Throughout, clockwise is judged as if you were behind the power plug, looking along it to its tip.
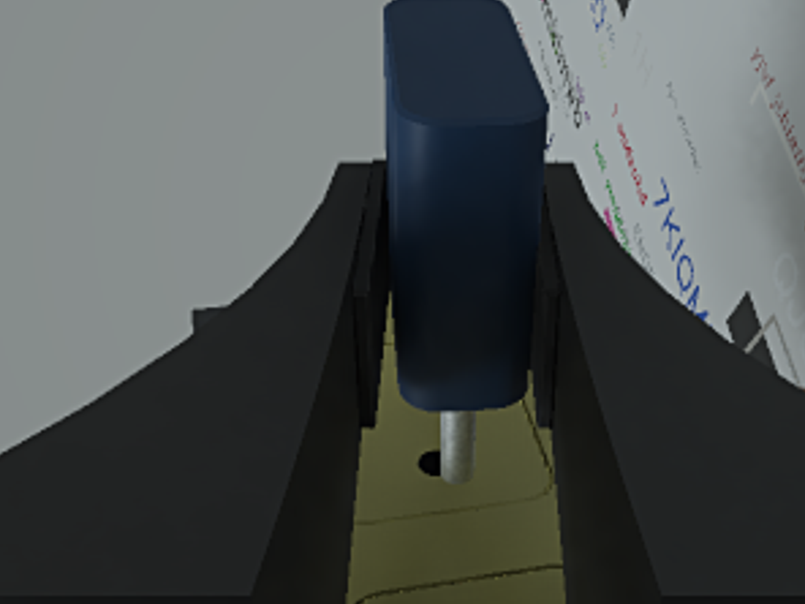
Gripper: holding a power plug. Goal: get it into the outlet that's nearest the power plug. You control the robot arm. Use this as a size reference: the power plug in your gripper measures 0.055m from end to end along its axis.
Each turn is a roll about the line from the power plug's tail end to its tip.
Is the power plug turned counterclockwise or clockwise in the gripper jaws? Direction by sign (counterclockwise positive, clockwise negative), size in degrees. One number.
6
